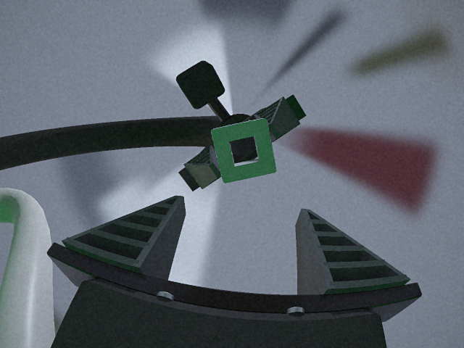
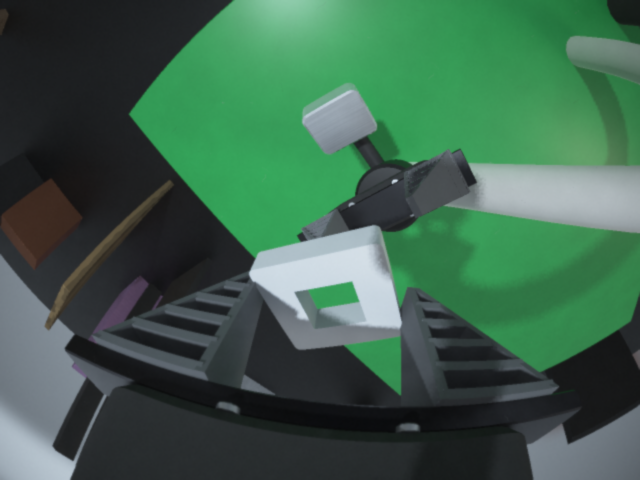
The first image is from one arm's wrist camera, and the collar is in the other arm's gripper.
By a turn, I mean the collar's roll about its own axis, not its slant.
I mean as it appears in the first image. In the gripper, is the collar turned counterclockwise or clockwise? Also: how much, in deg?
clockwise, 22 deg

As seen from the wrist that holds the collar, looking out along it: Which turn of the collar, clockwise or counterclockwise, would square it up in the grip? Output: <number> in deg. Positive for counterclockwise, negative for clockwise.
-22

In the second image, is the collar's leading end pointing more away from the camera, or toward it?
away

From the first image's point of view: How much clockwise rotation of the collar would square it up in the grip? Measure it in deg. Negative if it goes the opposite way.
-22

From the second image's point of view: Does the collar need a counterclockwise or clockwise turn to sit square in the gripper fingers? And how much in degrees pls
clockwise, 22 deg
